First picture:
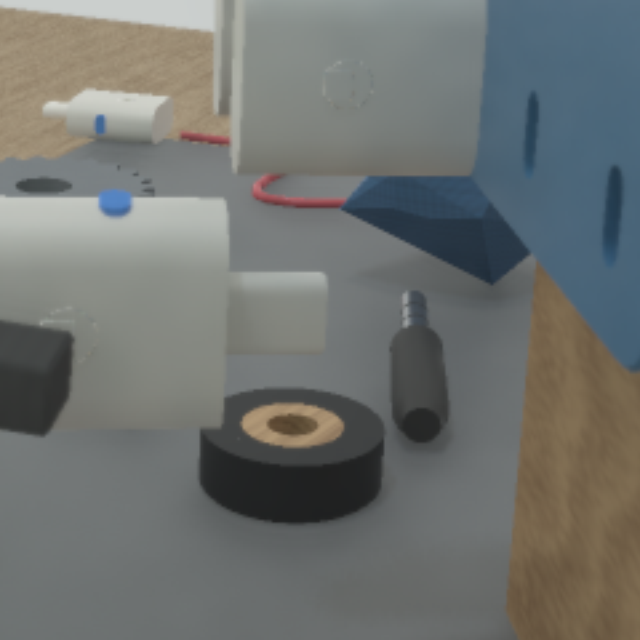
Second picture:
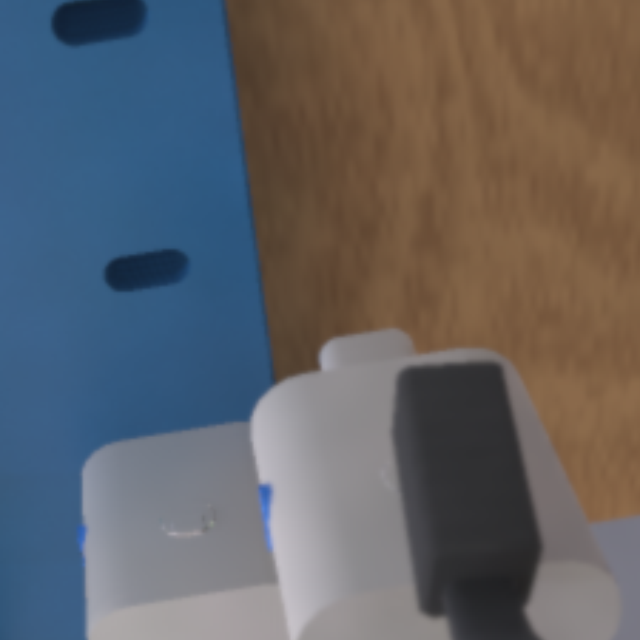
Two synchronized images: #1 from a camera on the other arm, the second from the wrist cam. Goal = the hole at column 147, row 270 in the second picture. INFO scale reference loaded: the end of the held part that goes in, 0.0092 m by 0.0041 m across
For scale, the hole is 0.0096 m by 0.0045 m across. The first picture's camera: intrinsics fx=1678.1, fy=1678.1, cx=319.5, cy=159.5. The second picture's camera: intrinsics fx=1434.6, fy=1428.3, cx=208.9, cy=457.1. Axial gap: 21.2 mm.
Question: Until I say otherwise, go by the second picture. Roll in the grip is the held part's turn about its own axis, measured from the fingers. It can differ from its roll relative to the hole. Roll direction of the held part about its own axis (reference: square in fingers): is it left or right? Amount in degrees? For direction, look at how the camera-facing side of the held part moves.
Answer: Left, 4°
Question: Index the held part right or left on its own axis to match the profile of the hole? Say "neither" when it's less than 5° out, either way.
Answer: neither
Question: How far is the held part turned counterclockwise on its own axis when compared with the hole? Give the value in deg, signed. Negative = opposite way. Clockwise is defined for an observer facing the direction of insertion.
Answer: 0
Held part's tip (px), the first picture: (323, 313)
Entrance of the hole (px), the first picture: (530, 135)
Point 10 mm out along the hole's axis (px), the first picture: (438, 134)
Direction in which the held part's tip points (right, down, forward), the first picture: [0.99, 0.01, 0.14]
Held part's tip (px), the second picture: (365, 349)
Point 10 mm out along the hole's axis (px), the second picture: (152, 318)
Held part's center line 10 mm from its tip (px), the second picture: (384, 408)
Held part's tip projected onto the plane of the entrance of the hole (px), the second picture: (330, 244)
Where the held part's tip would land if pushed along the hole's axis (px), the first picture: (514, 312)
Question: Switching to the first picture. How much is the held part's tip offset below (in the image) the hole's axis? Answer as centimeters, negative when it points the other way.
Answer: +1.92
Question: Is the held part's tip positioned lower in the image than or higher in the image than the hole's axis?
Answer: Lower
